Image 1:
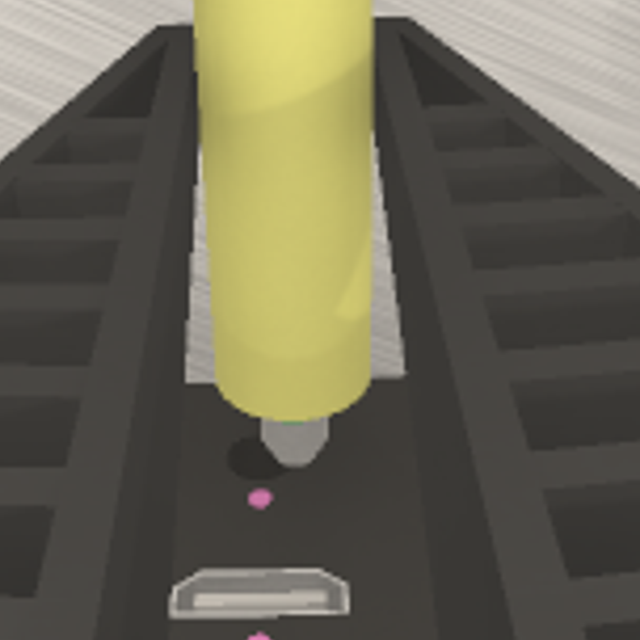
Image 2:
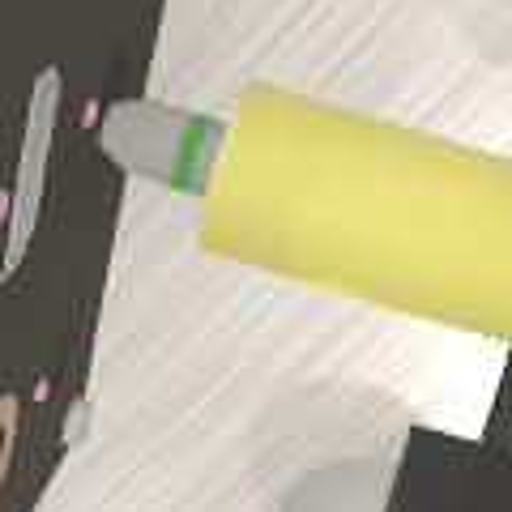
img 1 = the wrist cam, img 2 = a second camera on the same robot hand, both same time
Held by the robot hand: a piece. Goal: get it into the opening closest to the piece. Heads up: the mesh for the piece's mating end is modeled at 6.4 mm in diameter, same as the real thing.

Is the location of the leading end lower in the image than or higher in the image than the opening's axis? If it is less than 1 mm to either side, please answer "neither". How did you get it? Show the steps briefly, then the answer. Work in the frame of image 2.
Leading end at [108, 125], opening at [113, 87]
Gap along the axis ≈ 0.2 mm
Pushed straight in, it lands at [106, 124]
Its miss has a component of 37.3 px toward the bottom of the picture
Scale that way ≈ 12.39 px/mm
Offset = 37.3 / 12.39 = 3.0 mm
So: Lower
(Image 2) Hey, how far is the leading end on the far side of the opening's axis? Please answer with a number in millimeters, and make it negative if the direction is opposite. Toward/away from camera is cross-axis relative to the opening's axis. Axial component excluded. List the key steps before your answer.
Image 2: leading end at [108, 125], opening at [113, 87]
Image 1: leading end at [295, 453], opening at [260, 457]
Let g be the gap along the axis, d the offset away from image 2's camera, and s the offset downward in image 2
s ≈ 3.0 mm
In image 2 it looks 0.5 mm out along the axis: 0.97 g + 0.22 d = 0.5
In image 1 it looks 3.4 mm across the axis (right is positive): 0.43 d + 0.9 s = 3.4
Solving: g = 0.1 mm, d = 1.6 mm
So: +1.6
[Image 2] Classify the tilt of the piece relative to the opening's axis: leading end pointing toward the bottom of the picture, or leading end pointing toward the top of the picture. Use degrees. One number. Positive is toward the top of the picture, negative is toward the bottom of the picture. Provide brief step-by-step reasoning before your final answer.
Leading end at [108, 125]
30 mm back along its center line: [460, 236]
If it were straight, that would be at [461, 234]
The difference has a component of 2.4 px toward the bottom of the picture
At about 12.42 px/mm, that's 2.4 / 12.42 = 0.2 mm
Its tail end leans asin(0.2 / 30) = 0° that way
So: 0
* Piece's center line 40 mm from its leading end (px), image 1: [285, 87]
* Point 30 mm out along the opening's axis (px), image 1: [246, 195]
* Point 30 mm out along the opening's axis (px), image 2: [470, 197]
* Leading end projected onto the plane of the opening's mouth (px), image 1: [295, 454]
